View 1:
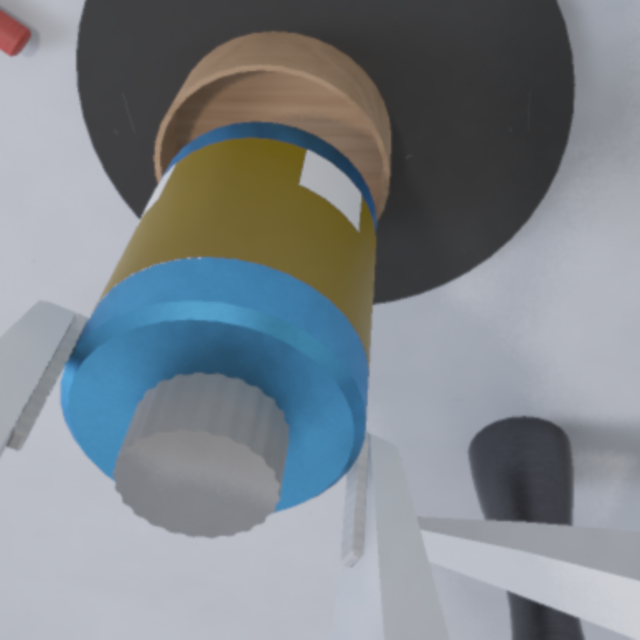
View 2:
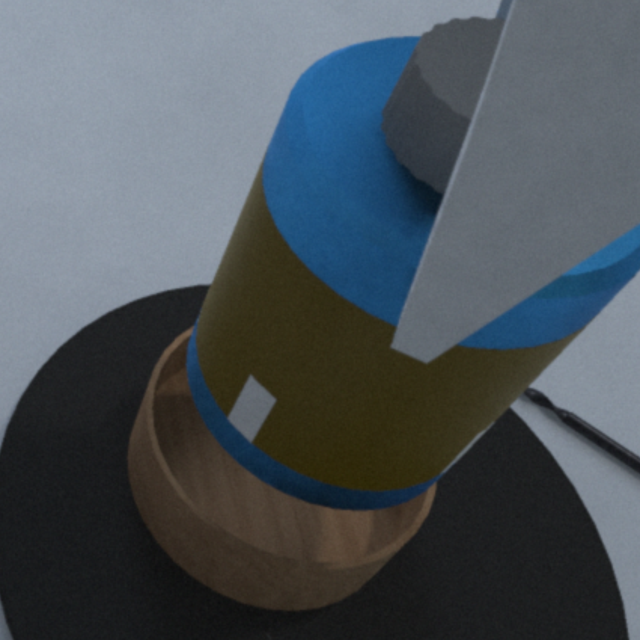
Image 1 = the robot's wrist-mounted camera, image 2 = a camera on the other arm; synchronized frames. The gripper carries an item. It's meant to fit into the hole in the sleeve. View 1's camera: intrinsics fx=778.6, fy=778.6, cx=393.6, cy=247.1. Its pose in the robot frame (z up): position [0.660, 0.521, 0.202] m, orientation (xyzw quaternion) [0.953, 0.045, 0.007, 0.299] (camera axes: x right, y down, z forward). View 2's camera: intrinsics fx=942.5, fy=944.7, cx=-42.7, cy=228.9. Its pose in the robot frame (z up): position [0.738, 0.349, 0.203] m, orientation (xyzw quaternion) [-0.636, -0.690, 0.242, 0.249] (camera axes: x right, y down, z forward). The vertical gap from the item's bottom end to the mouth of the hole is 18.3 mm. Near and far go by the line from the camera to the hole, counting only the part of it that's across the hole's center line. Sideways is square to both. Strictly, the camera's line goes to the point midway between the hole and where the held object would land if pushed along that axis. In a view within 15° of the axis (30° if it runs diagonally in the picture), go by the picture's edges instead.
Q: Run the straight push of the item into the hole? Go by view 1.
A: Yes. It's lined up and straight, so slide it straight in.
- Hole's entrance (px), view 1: (272,176)
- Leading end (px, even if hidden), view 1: (269,216)
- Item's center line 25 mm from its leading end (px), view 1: (252,279)
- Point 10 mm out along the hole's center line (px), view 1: (267,196)
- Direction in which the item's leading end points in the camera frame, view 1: [0.01, -0.56, 0.83]
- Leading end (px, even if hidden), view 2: (316,389)
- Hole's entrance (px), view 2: (289,427)
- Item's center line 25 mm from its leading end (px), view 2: (363,315)
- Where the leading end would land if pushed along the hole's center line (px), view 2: (288,434)
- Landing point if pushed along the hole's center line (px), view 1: (279,178)
